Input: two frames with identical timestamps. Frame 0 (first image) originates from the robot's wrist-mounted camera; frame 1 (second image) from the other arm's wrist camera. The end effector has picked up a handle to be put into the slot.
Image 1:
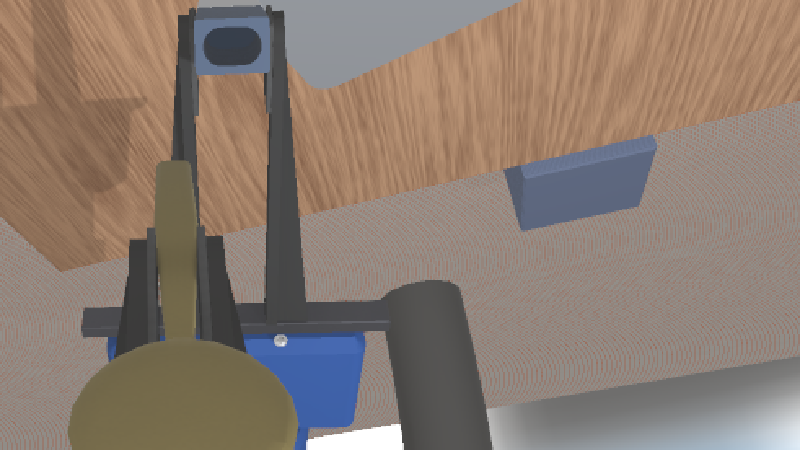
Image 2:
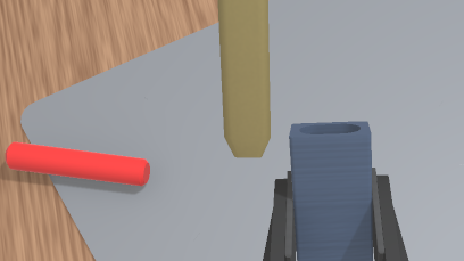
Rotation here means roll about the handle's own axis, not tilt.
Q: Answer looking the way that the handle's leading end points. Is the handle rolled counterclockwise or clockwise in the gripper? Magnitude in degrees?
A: 0°
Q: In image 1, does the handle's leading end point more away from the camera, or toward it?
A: away
